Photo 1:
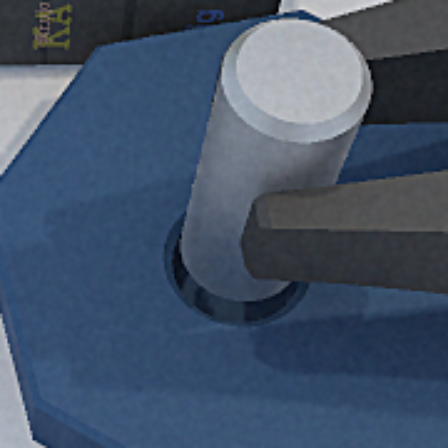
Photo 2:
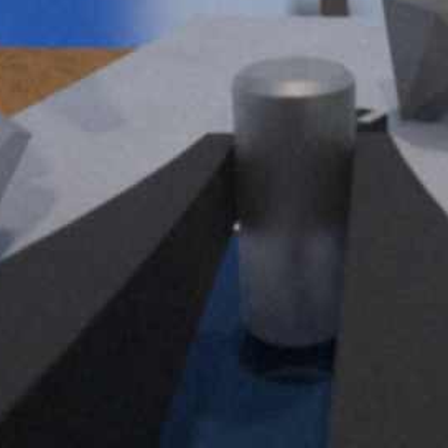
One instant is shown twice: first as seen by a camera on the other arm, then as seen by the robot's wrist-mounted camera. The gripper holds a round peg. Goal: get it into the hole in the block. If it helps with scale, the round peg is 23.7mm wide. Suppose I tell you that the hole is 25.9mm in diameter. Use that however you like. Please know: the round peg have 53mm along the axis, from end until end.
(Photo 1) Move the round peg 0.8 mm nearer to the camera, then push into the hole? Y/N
No. That move goes the wrong way. Shift the round peg 0.8 mm further from the camera. Then push it straight in.
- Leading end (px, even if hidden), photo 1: [239, 253]
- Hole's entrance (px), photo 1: [238, 260]
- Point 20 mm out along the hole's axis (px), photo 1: [256, 203]
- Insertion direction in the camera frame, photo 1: [-0.03, 0.35, 0.94]
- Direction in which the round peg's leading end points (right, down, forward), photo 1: [-0.03, 0.35, 0.94]
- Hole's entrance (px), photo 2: [303, 333]
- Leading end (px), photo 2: [299, 316]
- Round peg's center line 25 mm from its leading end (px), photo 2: [297, 205]
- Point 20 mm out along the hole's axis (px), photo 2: [301, 246]
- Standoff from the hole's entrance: 3.7 mm
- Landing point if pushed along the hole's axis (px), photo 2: [300, 331]
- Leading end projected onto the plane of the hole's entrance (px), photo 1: [235, 263]
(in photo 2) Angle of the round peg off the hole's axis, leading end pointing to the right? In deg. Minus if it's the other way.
0.0
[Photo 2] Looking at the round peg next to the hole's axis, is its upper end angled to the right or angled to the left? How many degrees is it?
0.0°
